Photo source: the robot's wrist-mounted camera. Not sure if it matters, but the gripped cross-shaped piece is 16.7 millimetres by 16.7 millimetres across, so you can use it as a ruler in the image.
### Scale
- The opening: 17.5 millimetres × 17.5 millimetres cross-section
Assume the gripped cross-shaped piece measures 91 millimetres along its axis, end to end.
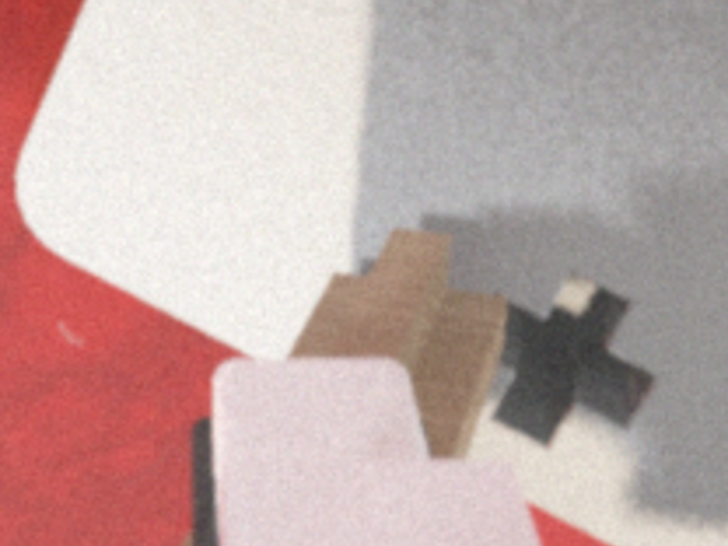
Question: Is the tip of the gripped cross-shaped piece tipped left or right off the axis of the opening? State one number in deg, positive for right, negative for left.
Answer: +3

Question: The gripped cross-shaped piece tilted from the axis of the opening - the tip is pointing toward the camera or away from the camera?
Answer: toward

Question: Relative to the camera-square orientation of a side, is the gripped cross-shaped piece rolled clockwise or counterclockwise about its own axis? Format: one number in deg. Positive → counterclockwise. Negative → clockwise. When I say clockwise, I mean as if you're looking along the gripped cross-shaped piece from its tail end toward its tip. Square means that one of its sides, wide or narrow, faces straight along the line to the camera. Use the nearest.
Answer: +17

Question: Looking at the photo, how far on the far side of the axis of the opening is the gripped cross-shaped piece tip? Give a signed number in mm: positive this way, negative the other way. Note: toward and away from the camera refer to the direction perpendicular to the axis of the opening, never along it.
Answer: -4.4

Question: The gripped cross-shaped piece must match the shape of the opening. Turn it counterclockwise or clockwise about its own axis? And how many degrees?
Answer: clockwise, 22°

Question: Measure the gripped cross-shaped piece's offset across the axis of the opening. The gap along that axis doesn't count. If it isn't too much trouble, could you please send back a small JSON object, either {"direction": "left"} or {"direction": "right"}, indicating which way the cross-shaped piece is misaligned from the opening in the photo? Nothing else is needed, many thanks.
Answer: {"direction": "left"}
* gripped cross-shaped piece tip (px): (417, 309)
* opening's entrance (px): (559, 362)
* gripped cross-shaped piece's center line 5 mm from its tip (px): (406, 333)
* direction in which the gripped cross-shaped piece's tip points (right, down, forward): [0.33, -0.37, 0.87]
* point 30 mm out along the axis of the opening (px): (541, 492)
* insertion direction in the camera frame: [0.26, -0.24, 0.94]
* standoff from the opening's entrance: 7.5 mm
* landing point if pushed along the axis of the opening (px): (426, 284)
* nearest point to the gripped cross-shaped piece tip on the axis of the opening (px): (555, 390)
